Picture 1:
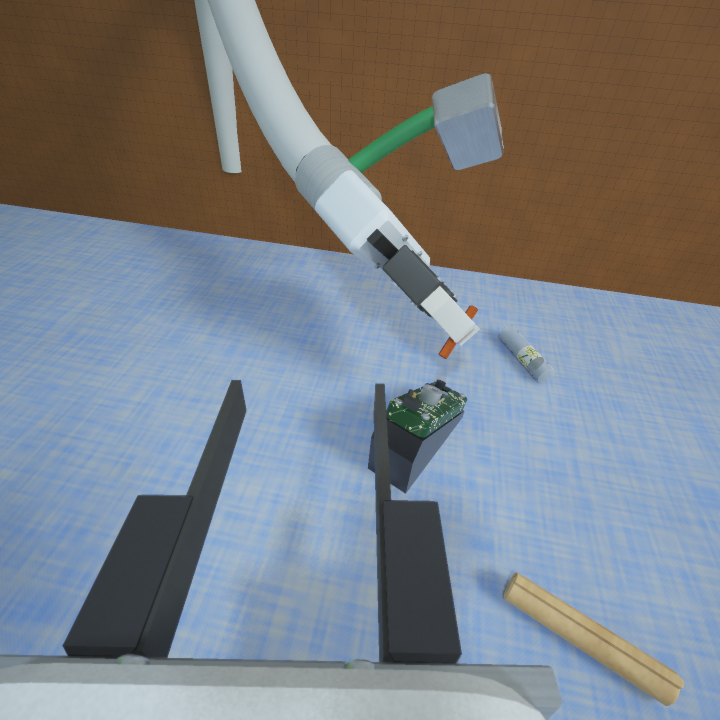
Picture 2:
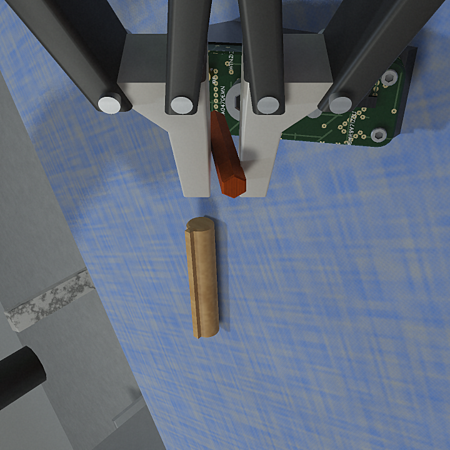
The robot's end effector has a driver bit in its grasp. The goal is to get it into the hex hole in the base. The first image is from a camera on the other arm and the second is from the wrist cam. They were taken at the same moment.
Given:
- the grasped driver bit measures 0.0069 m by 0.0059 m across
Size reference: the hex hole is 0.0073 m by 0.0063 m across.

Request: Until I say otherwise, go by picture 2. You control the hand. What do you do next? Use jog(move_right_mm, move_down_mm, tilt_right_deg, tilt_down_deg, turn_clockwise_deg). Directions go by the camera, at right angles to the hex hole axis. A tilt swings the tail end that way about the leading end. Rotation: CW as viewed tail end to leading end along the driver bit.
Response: jog(4.8, 2.0, -21, -4, 0)
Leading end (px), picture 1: [442, 356]
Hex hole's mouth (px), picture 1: [433, 389]
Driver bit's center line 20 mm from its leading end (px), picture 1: [458, 332]
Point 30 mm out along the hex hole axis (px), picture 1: [449, 350]
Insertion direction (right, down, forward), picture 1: [-0.33, 0.89, 0.30]
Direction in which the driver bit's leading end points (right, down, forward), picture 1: [-0.54, 0.84, 0.01]
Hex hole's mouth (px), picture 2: [244, 102]
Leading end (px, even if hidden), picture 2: [214, 119]
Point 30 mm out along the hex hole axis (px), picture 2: [226, 133]
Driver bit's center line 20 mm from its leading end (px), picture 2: [223, 149]
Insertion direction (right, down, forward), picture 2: [0.22, -0.52, 0.83]
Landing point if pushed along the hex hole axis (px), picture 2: [231, 96]
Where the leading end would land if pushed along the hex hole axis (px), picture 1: [428, 389]
